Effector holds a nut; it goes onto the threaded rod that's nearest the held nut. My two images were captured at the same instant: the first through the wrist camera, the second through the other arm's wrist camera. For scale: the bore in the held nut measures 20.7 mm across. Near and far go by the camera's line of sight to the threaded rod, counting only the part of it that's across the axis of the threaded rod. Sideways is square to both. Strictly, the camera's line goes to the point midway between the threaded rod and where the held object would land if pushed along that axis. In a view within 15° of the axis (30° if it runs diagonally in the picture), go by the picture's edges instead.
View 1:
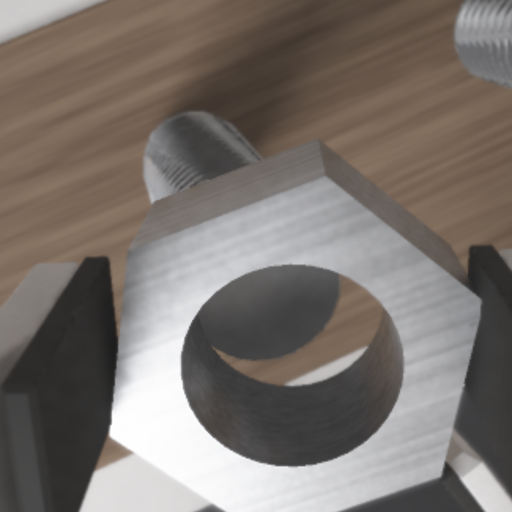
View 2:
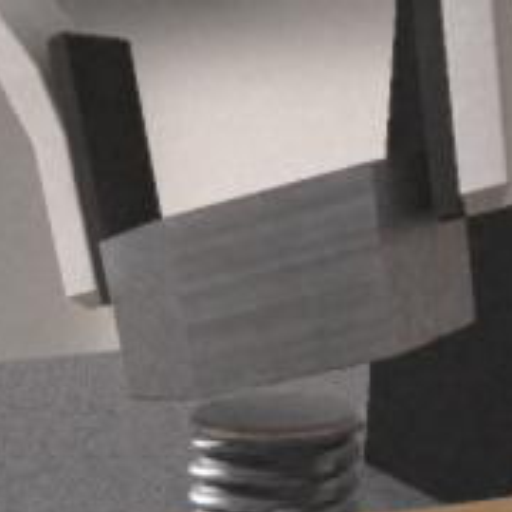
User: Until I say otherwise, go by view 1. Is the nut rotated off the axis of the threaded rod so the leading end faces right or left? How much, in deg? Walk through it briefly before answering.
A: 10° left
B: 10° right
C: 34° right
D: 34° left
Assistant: Leading end at (290, 301)
10 mm back along its center line: (291, 338)
If it were straight, that would be at (312, 337)
The difference has a component of 18.3 px left
At about 10.01 px/mm, that's 18.3 / 10.01 = 1.8 mm
Its tail end leans asin(1.8 / 10) = 10° that way, so its leading end points right
=> B
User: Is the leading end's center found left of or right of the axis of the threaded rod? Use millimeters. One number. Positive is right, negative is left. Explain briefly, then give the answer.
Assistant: Leading end at (290, 301), threaded rod at (263, 289)
Gap along the axis ≈ 5.1 mm
Pushed straight on, it lands at (281, 286)
Its miss has a component of 16.9 px right
Scale that way ≈ 8.64 px/mm
Offset = 16.9 / 8.64 = 2.0 mm
=> 2.0
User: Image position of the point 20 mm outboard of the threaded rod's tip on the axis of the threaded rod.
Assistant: (302, 362)
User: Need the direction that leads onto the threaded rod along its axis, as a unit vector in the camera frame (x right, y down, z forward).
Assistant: [-0.23, -0.33, 0.92]
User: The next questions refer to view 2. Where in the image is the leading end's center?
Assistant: (295, 362)
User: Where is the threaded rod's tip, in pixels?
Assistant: (274, 409)
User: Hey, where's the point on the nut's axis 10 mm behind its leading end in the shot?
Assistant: (280, 266)
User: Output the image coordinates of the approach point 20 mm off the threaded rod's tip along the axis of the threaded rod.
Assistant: (281, 214)
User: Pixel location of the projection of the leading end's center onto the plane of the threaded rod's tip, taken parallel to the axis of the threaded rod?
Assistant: (293, 410)
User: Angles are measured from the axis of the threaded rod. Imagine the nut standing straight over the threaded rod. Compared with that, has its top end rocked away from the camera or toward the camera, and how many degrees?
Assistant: Away from the camera, 4 degrees.
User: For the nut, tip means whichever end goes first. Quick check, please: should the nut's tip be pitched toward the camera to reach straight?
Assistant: No
